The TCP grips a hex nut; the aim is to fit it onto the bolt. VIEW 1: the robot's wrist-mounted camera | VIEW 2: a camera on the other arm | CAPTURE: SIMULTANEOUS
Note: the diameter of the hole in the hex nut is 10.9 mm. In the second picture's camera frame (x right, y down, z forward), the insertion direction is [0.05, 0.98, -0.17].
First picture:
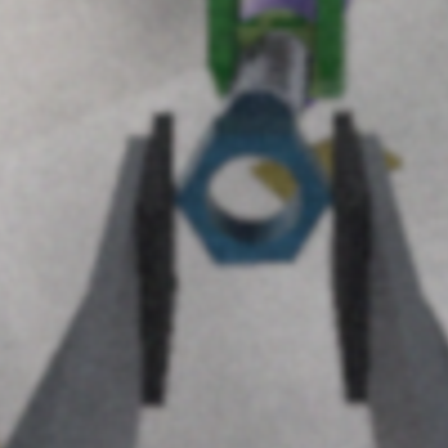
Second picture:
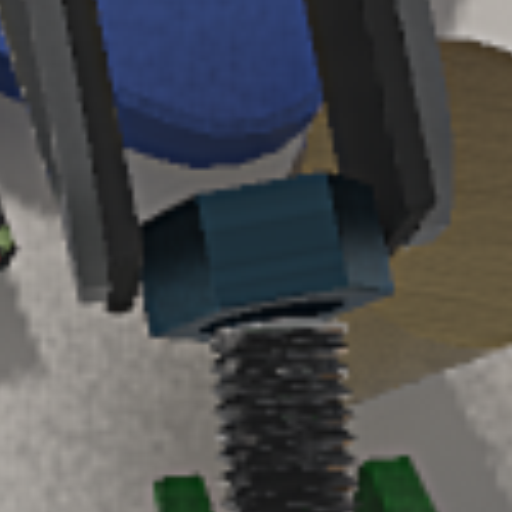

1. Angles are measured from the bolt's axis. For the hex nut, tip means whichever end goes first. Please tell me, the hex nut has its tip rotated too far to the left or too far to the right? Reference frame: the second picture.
Too far to the right.
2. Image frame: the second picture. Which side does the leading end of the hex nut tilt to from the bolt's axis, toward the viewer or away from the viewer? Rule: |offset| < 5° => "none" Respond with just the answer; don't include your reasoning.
none
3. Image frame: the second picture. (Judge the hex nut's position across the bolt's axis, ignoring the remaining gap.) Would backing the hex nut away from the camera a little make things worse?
Yes
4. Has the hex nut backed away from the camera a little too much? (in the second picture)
Yes
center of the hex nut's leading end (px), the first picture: (253, 176)
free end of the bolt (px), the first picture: (258, 123)
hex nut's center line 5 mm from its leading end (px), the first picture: (253, 190)
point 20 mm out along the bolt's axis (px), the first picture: (237, 185)
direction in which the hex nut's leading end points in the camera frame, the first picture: [0.01, -0.32, 0.95]
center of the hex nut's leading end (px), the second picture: (272, 316)
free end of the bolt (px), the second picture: (276, 329)
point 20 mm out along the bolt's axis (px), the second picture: (256, 60)
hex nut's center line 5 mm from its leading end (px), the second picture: (259, 251)
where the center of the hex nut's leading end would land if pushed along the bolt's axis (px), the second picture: (274, 344)
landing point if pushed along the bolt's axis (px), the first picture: (255, 169)
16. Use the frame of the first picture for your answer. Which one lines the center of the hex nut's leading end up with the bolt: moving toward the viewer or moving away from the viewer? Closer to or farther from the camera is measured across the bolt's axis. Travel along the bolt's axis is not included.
toward
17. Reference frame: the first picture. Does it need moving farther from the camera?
No.
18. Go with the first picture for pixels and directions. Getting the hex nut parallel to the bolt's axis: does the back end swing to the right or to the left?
left
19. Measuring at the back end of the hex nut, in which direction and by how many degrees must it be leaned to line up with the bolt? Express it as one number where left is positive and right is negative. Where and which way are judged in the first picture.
+6°
